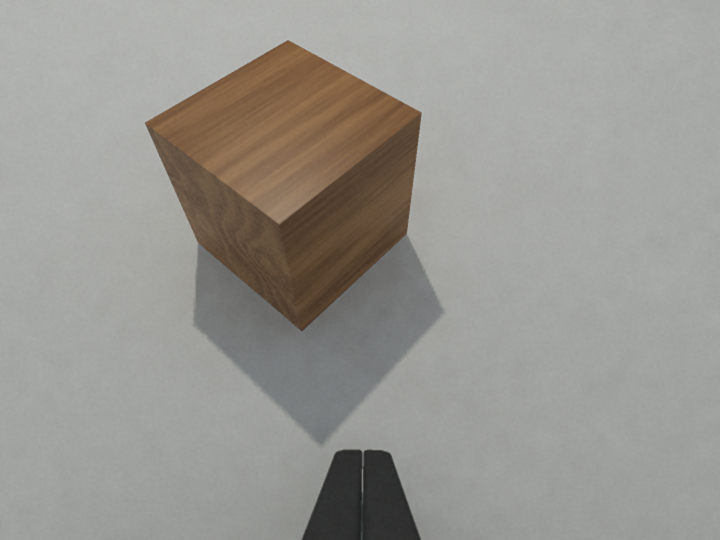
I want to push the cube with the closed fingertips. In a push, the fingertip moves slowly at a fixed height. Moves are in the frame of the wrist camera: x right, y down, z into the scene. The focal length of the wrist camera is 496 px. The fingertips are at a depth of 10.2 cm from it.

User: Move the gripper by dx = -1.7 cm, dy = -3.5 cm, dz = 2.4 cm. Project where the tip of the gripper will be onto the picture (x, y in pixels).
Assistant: [293, 287]

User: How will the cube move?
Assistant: It slides, and turns clockwise by about 5° (seen from above).
